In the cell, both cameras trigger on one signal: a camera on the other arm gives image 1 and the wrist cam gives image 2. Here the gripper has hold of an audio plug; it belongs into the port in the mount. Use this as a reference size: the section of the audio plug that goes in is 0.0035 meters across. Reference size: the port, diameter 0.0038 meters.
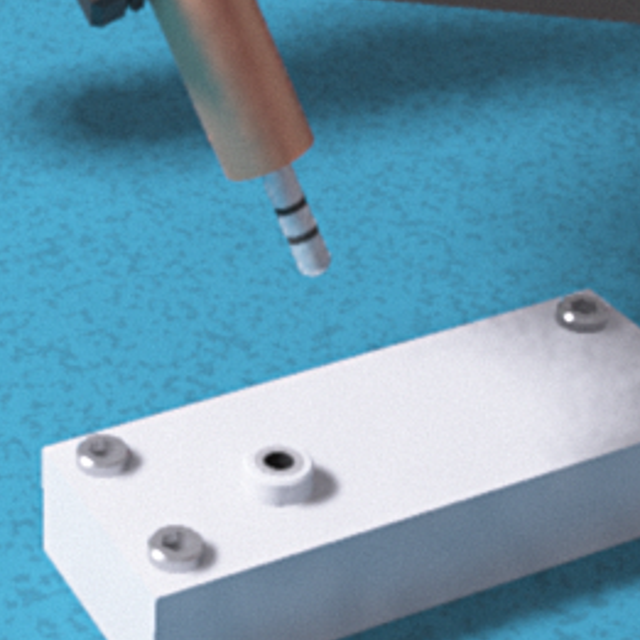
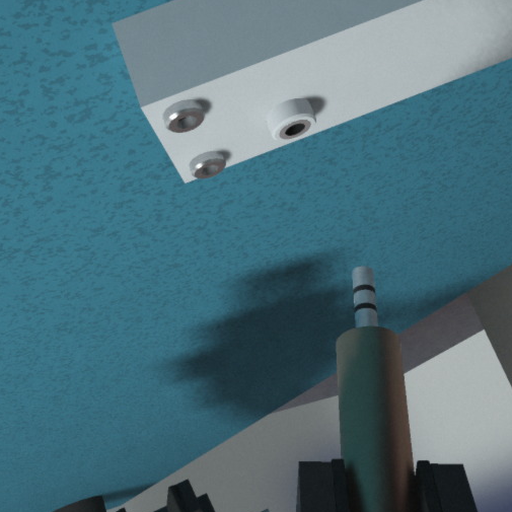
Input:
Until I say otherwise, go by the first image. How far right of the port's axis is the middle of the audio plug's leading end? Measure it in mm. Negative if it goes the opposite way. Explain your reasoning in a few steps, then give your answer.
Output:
Tip at [318, 269], port at [278, 461]
Gap along the axis ≈ 27.5 mm
Pushed straight in, it lands at [298, 467]
Its miss has a component of 20.0 px right
Scale that way ≈ 8.63 px/mm
Offset = 20.0 / 8.63 = 2.3 mm
Answer: 2.3
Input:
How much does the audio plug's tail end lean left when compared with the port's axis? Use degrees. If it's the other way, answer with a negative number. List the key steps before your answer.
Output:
Tip at [318, 269]
30 mm back along its center line: [210, 19]
If it were straight, that would be at [344, 10]
The difference has a component of 133.4 px left
At about 10.14 px/mm, that's 133.4 / 10.14 = 13.2 mm
Its tail end leans asin(13.2 / 30) = 26° that way, so its tip points right
Answer: 26
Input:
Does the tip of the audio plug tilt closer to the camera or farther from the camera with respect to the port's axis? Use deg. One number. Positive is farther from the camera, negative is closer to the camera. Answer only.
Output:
-7
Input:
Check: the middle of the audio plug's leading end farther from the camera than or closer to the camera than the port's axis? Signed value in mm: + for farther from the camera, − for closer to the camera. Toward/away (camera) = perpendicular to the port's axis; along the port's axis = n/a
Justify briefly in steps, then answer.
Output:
The first image: tip at [318, 269], port at [278, 461]
The second image: tip at [362, 269], port at [295, 129]
Let g be the gap along the axis, d the offset away from the first image's camera, and s the offset to the right in the first image
s ≈ 2.3 mm
In the first image it looks 21.0 mm out along the axis: 0.78 g + 0.62 d = 21.0
In the second image it looks 25.6 mm out along the axis: 0.89 g - 0.35 d + 0.29 s = 25.6
Solving: g = 27.7 mm, d = -0.9 mm
Answer: -0.9
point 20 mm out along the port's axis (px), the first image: [291, 320]
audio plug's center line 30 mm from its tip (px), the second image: [375, 442]
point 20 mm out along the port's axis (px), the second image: [337, 228]
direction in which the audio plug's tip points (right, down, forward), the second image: [0.00, -0.78, 0.63]
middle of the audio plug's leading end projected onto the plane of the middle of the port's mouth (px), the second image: [303, 131]
